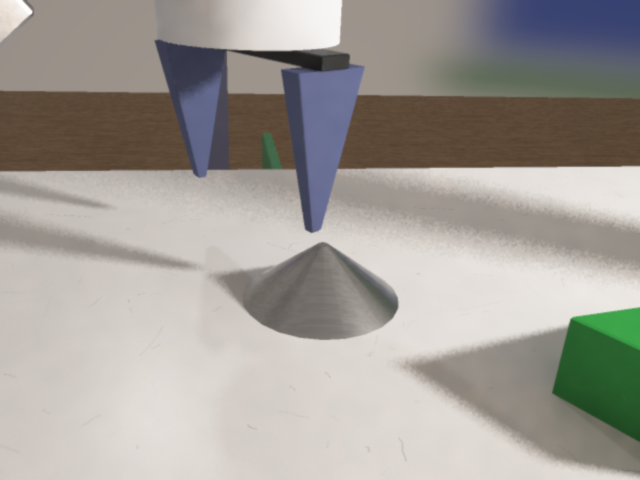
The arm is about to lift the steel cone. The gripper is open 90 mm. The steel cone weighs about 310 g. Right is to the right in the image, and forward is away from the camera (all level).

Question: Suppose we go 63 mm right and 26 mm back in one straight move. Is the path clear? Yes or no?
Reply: Yes
